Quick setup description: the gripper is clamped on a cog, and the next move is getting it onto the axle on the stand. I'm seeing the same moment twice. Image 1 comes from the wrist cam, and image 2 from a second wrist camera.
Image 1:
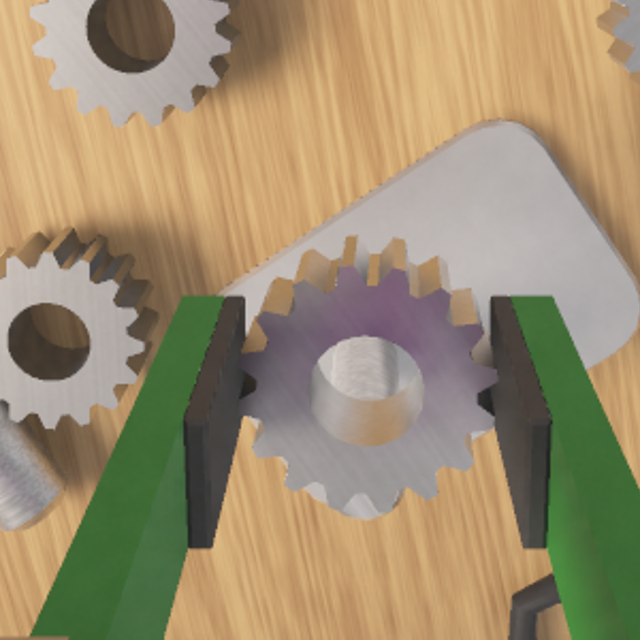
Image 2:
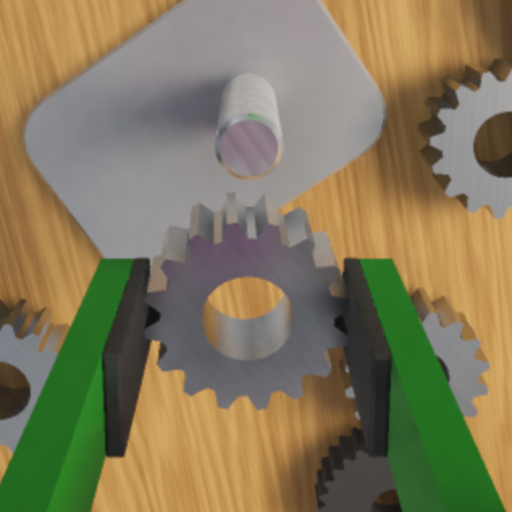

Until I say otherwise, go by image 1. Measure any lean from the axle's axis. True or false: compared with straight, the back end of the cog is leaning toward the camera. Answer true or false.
true
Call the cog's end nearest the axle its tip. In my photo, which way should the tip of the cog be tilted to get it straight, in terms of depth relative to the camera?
Toward the camera
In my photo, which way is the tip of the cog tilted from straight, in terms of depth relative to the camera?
Away from the camera
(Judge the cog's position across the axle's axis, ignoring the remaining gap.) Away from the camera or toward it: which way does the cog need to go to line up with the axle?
away
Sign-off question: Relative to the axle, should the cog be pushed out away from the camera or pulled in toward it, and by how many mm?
Out away from the camera, 20.9 mm
